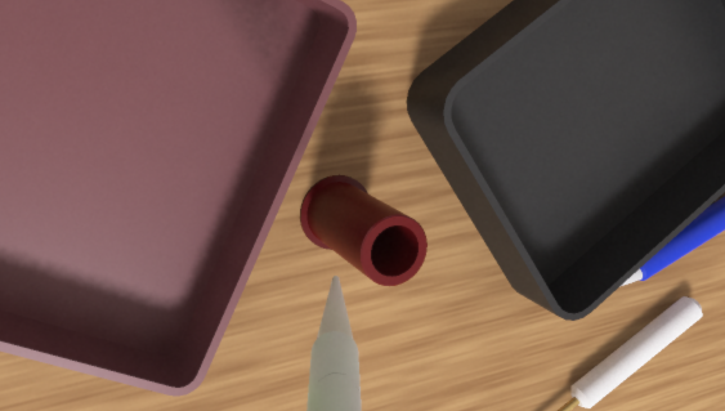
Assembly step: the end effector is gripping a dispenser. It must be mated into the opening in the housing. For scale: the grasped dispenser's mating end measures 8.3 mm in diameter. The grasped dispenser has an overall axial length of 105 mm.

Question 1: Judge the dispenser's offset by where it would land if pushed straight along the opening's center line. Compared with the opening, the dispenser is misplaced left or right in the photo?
Left
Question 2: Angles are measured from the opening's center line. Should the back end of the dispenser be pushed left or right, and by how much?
Right, 22°
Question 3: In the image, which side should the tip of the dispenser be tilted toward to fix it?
Left
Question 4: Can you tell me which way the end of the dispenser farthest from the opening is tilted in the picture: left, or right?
Left
